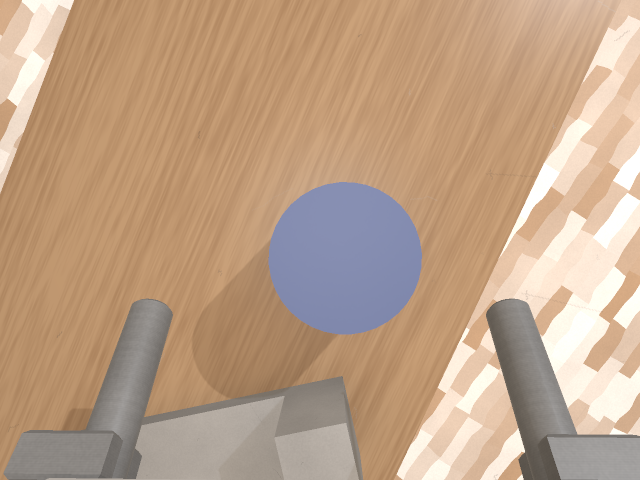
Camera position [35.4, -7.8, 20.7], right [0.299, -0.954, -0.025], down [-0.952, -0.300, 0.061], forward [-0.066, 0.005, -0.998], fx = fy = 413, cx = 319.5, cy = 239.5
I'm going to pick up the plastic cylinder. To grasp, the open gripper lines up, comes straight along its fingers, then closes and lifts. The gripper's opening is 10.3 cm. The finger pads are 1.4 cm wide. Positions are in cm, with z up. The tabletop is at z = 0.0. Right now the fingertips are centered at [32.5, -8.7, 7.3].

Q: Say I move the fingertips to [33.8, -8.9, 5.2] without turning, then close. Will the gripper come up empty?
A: No.

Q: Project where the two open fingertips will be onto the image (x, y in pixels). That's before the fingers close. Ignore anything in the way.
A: [209, 265] and [482, 264]

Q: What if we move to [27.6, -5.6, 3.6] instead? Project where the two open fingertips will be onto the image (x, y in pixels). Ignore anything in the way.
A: [105, 374] and [345, 375]

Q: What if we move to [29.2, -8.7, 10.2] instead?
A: [97, 446] and [487, 450]

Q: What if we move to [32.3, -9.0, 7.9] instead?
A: [173, 321] and [503, 321]

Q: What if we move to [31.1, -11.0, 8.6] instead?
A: [215, 384] and [562, 386]

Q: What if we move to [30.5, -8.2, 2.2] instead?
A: [192, 319] and [419, 320]

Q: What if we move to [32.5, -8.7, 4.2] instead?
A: [201, 291] and [457, 291]

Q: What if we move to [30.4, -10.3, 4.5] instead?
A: [224, 353] and [483, 354]
